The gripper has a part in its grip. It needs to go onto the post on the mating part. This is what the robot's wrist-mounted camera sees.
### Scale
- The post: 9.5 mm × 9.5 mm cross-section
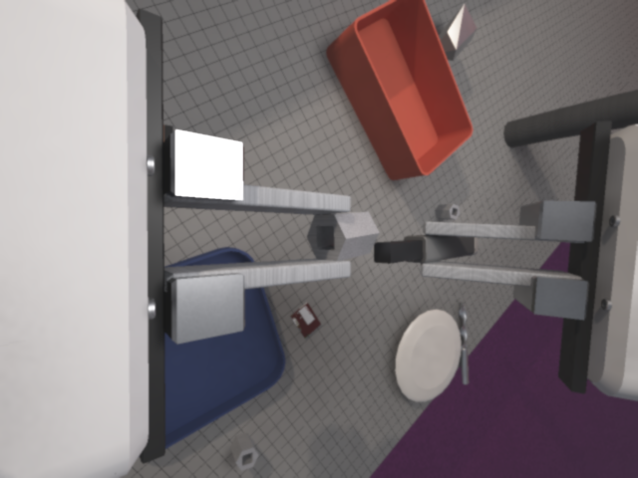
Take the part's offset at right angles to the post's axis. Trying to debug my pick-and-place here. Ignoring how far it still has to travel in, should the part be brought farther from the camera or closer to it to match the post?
Closer

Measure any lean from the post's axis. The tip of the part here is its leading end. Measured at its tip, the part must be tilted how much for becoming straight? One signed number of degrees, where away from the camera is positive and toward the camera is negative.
-5°

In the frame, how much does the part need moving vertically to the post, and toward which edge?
10.2 mm, toward the bottom edge

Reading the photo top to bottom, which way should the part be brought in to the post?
Toward the bottom

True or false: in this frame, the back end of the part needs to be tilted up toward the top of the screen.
True

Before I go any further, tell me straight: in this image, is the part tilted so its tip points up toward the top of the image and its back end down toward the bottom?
Yes

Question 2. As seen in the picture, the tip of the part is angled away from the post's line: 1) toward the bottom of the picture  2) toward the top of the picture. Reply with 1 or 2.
2
